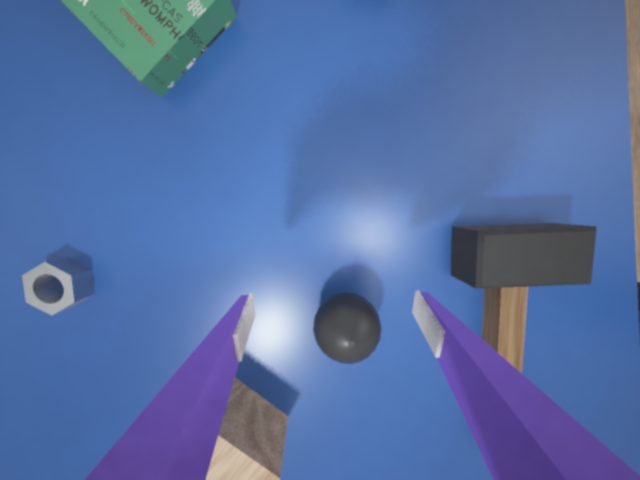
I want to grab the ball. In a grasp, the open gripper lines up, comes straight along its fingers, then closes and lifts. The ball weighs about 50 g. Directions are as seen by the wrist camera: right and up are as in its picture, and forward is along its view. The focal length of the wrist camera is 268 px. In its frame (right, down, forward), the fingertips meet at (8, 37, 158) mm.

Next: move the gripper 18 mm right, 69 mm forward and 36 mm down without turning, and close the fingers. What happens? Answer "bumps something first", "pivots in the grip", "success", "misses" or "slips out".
success

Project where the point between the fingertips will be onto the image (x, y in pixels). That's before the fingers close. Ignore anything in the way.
(351, 326)

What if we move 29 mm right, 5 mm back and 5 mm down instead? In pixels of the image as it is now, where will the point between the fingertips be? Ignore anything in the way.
(385, 313)

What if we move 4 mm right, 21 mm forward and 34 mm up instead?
(338, 245)
